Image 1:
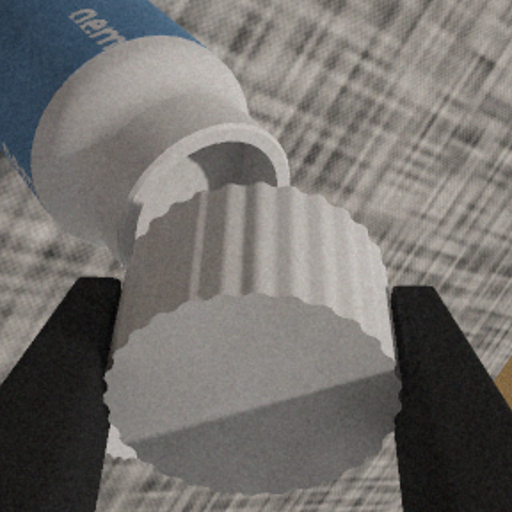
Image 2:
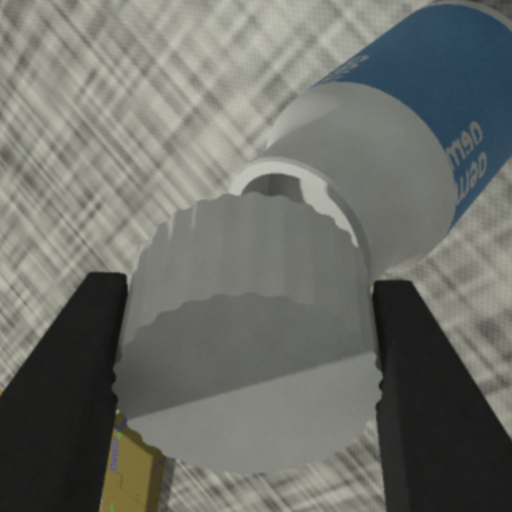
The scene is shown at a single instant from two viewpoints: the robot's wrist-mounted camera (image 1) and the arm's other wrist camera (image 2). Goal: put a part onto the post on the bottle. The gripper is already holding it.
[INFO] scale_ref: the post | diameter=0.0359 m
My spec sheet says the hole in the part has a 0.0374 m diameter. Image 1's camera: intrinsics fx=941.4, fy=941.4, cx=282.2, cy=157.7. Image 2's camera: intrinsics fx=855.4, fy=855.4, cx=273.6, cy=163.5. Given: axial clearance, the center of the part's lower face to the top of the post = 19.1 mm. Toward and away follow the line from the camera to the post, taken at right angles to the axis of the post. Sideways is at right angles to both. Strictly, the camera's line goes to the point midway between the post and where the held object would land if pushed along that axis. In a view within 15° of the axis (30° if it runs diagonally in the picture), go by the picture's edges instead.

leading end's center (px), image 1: [256, 287]
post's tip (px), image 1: [209, 212]
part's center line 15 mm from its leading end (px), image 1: [254, 353]
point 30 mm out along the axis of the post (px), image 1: [305, 312]
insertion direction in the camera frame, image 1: [-0.56, -0.49, 0.67]
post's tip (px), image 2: [295, 237]
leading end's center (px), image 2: [250, 286]
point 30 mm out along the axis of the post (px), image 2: [204, 323]
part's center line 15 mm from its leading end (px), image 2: [249, 347]
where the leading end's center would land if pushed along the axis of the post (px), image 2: [305, 234]
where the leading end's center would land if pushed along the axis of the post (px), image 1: [199, 225]

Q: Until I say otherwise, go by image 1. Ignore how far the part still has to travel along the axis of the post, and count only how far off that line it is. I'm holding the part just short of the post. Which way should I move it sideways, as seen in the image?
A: Right.

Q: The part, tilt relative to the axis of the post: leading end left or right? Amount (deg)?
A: 28 degrees right

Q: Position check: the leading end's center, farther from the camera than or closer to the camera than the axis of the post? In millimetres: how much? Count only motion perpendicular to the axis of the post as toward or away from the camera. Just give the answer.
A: 1 mm farther

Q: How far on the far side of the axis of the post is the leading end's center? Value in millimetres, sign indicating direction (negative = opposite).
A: 1

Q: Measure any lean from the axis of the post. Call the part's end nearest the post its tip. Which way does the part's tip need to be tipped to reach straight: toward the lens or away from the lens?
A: Toward the lens, by 20°.

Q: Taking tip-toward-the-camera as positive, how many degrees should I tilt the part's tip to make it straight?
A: 20 degrees
